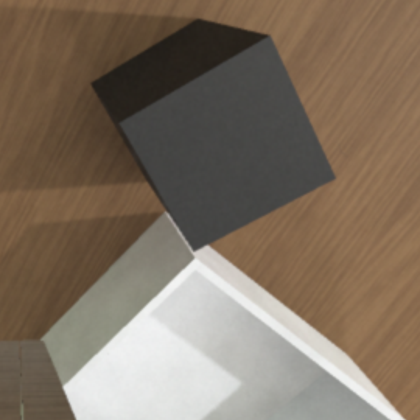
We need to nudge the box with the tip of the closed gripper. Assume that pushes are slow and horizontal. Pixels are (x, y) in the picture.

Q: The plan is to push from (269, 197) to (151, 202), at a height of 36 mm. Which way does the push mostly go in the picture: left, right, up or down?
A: left

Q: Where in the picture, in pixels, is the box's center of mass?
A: (196, 124)

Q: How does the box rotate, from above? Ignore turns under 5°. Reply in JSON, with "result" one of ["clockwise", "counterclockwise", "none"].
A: {"result": "clockwise"}
